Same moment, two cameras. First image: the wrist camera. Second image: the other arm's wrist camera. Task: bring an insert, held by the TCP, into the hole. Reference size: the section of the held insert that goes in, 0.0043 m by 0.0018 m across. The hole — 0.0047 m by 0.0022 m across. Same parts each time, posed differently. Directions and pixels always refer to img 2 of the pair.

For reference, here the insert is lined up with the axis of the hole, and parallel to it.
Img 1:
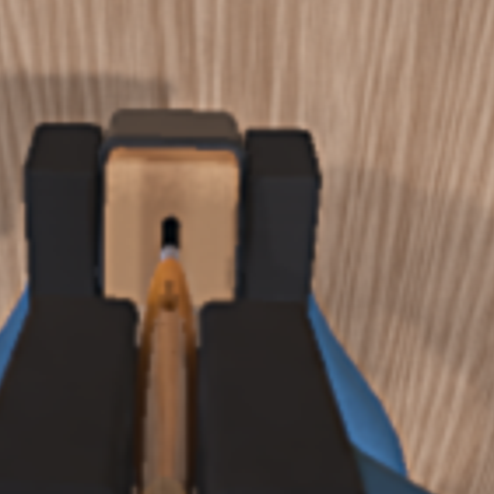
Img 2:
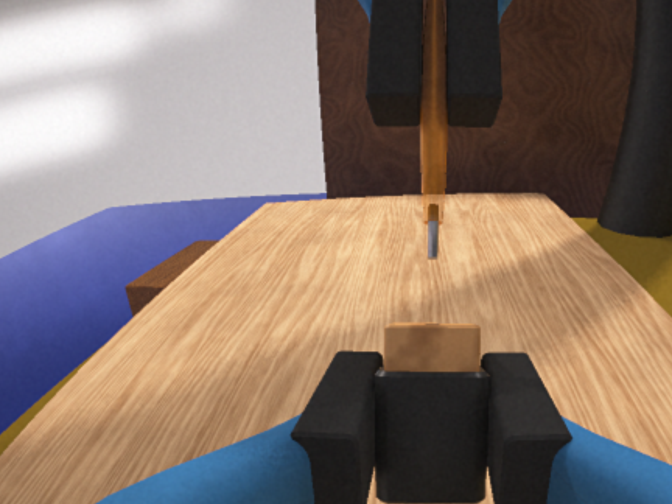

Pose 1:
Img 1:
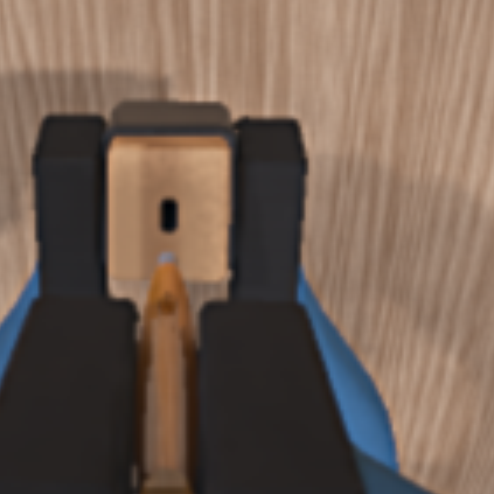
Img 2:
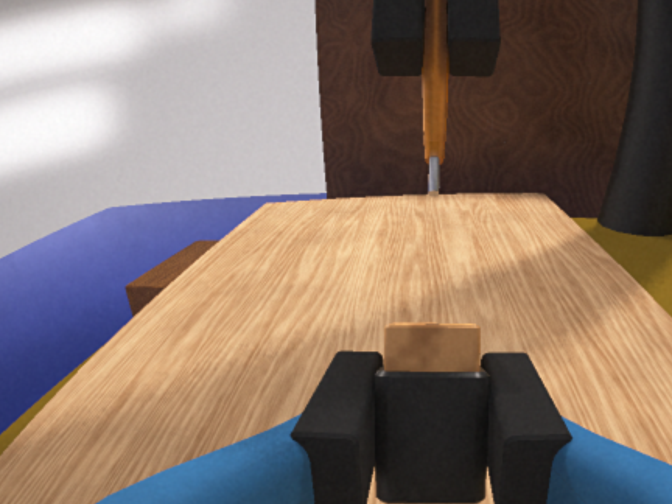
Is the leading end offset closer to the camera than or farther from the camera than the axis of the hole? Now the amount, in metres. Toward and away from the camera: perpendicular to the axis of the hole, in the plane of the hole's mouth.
0.000 m
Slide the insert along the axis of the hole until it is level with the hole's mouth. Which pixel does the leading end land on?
(432, 324)

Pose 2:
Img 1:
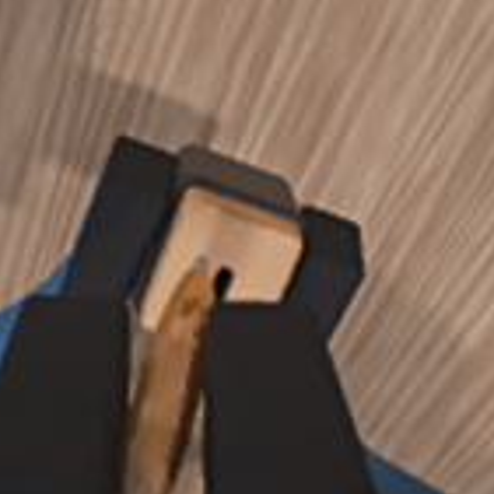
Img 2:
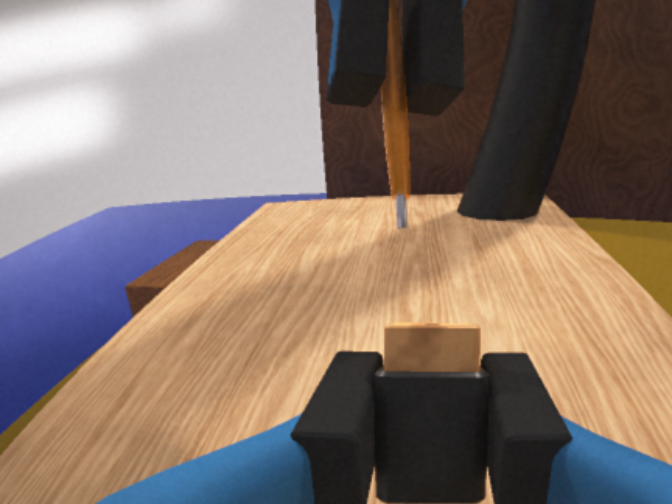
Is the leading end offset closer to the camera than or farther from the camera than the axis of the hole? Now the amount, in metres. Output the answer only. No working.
0.006 m farther
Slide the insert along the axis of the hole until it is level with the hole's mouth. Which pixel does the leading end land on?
(402, 323)

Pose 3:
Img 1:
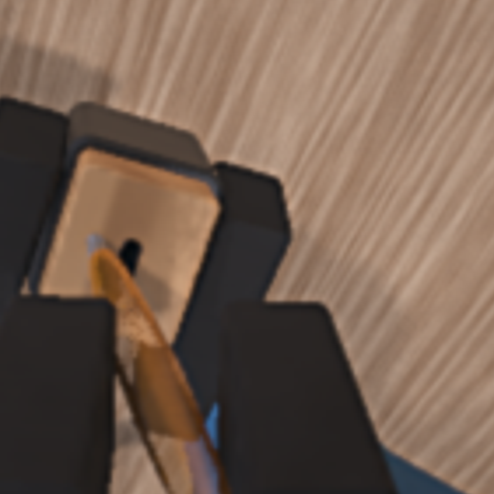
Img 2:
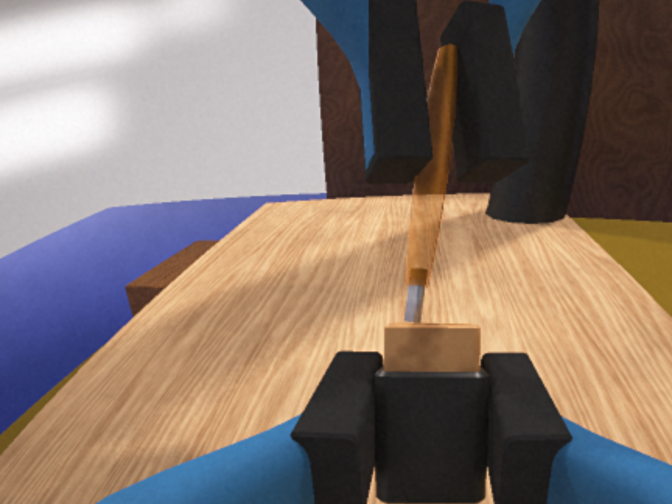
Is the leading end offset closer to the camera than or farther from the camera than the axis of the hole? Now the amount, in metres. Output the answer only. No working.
0.000 m
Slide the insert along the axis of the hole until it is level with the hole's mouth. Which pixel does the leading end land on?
(412, 323)
